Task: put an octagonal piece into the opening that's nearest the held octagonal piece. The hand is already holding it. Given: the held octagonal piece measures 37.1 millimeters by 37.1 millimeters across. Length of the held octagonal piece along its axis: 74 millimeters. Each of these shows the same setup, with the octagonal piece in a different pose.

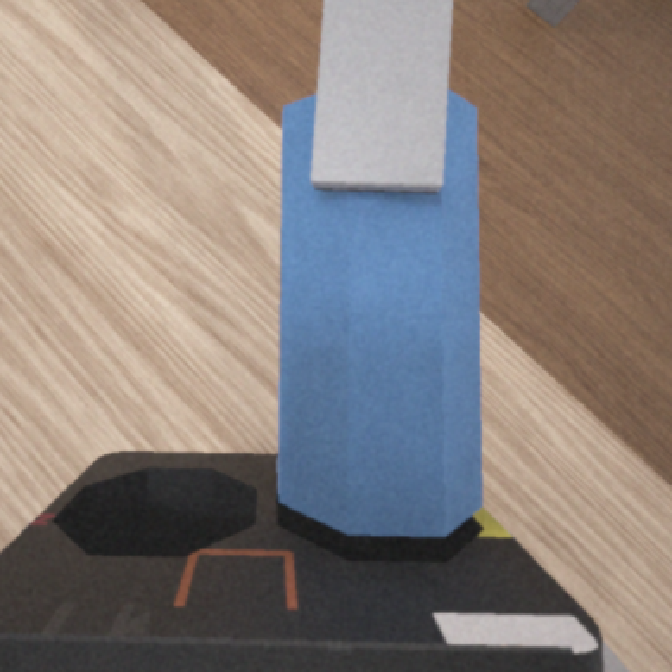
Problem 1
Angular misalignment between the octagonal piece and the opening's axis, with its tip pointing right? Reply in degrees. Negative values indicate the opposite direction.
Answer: 0
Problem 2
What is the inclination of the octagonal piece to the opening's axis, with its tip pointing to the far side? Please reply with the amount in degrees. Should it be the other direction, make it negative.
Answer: 0
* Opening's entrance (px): [371, 507]

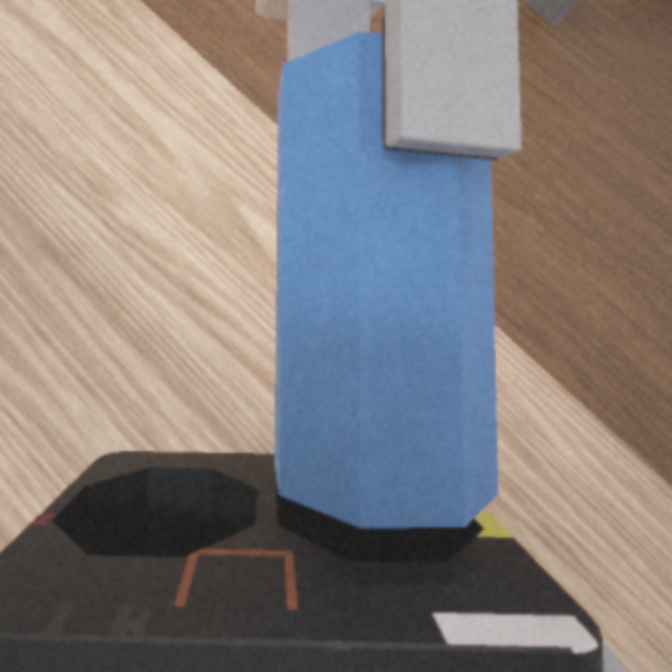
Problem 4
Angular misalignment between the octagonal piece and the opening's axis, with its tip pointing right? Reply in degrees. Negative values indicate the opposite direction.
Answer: 0
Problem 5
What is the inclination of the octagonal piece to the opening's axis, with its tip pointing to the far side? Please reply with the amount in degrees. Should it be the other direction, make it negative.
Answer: 0
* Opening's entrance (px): [371, 507]

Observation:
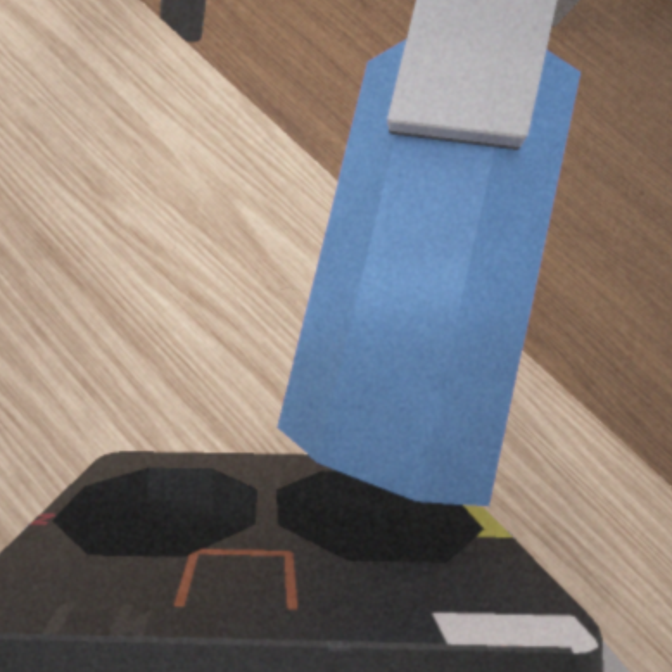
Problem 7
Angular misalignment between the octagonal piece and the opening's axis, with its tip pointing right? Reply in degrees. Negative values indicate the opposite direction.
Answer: -13
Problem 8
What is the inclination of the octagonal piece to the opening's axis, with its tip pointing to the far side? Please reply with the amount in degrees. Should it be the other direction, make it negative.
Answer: -4
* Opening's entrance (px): [371, 507]

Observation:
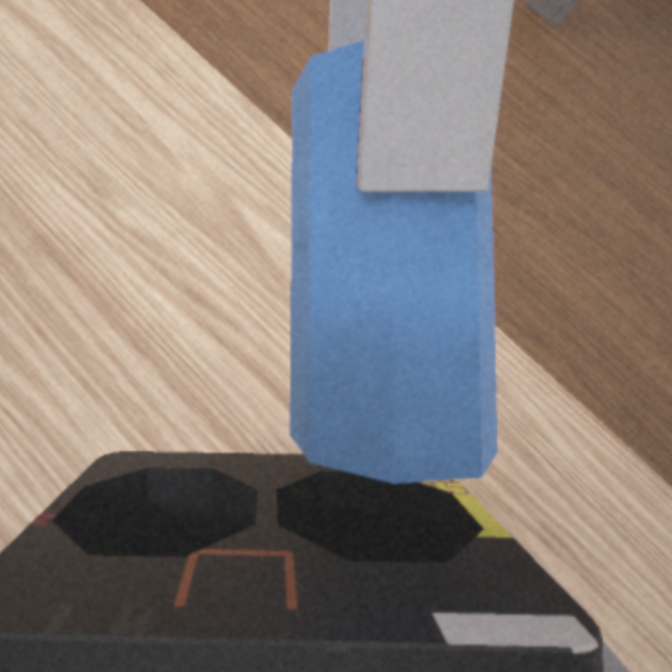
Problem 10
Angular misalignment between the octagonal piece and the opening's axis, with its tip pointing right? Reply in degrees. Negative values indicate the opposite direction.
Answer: 0
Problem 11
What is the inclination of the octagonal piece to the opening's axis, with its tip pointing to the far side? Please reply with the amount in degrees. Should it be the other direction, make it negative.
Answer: 0
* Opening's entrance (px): [371, 507]

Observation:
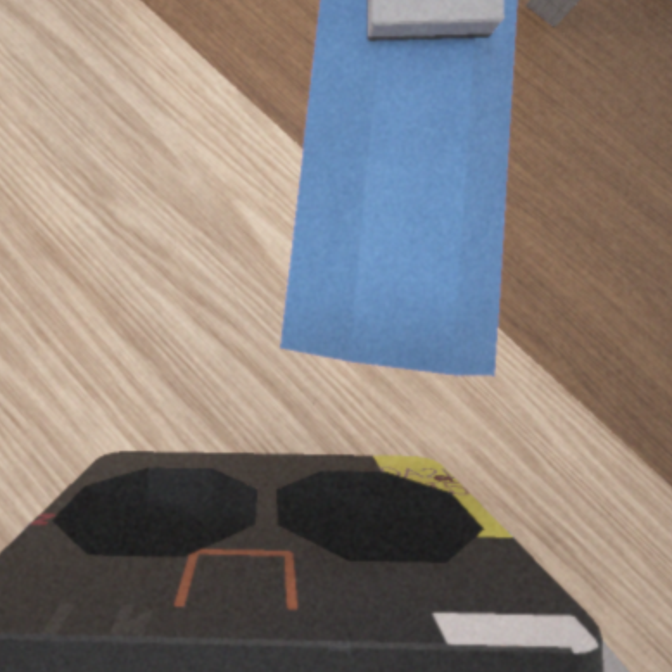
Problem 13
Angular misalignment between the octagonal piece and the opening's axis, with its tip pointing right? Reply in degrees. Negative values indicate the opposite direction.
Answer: -5
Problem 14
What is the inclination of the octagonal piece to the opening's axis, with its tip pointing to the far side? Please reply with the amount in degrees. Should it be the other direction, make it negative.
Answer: -4
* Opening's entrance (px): [371, 507]

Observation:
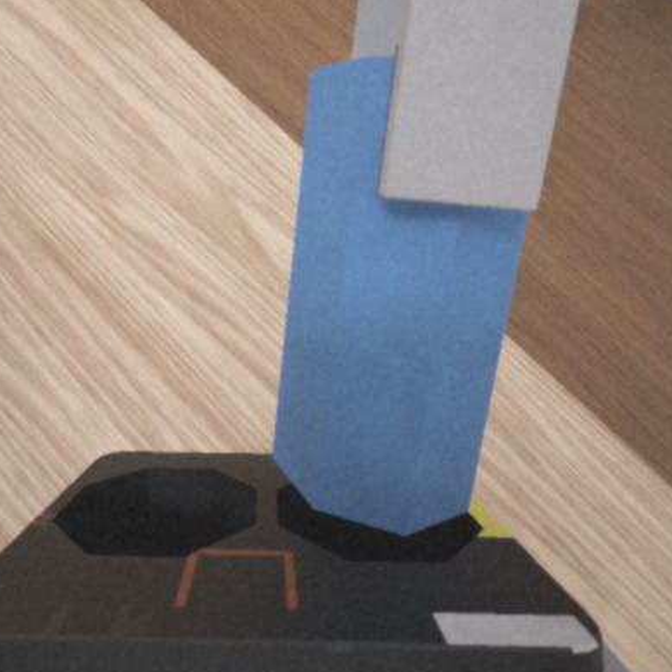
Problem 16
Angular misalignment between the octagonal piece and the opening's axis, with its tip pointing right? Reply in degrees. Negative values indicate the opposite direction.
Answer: -8
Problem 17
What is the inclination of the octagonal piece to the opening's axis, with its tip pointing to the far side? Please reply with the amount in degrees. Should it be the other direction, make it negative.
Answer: 14
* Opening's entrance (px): [371, 507]

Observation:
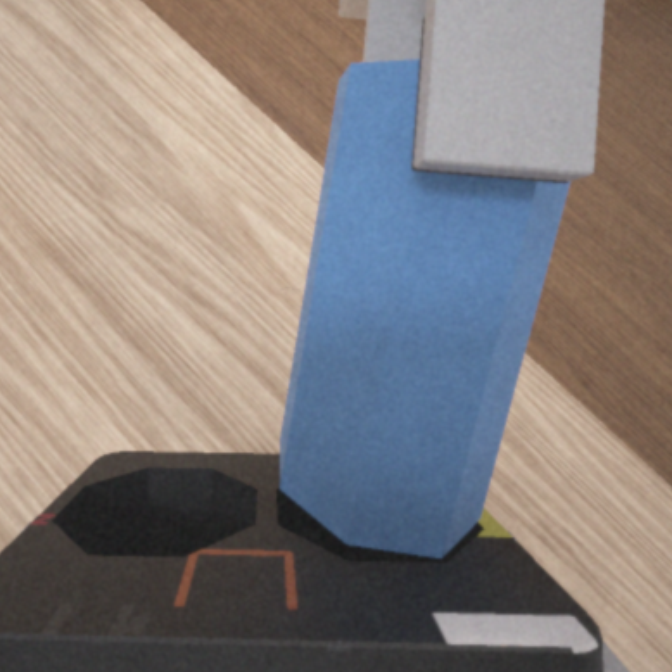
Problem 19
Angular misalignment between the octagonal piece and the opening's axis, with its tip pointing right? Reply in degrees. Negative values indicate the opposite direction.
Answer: -11
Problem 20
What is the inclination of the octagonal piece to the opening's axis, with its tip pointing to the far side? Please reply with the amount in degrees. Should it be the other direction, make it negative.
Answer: 13
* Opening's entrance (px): [371, 507]

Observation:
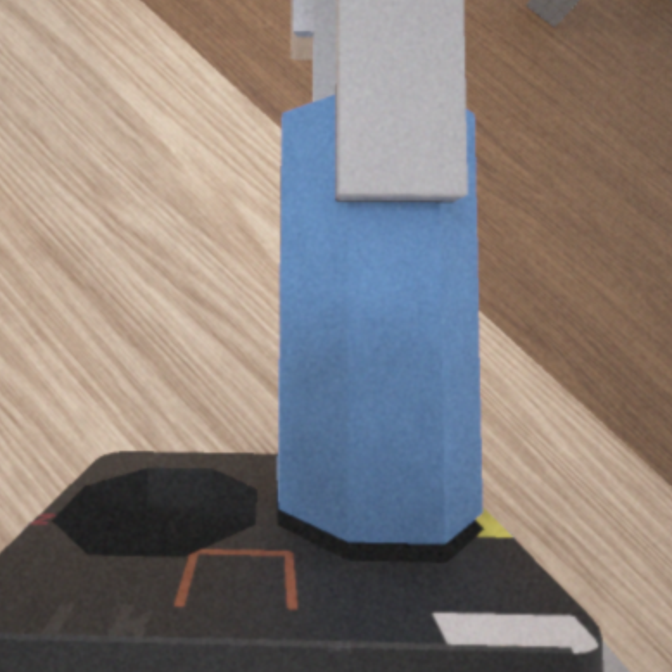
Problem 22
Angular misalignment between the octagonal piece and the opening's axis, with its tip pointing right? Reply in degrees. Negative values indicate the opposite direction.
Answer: 0
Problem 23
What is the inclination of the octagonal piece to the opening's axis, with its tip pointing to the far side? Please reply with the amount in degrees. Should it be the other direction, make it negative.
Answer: 0
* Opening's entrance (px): [371, 507]
